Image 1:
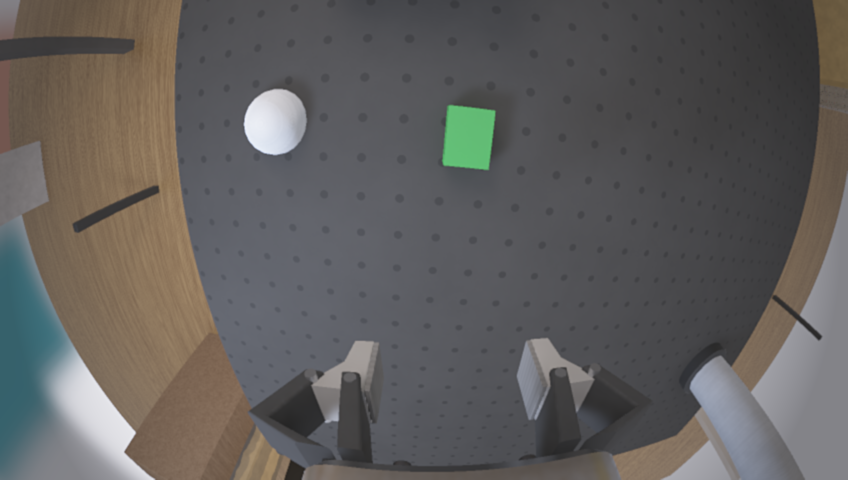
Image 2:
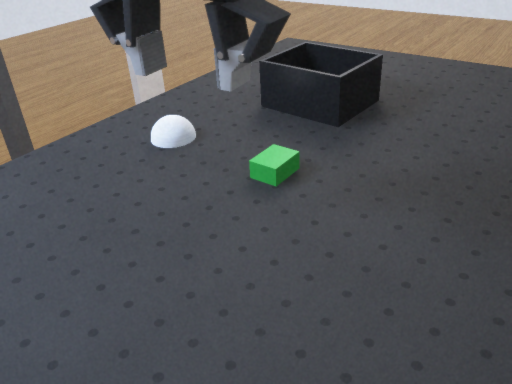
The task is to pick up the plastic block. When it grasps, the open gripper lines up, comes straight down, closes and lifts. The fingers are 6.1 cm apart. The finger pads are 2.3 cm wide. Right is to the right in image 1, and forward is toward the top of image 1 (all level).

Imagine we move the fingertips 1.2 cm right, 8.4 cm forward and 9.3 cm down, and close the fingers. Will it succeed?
No
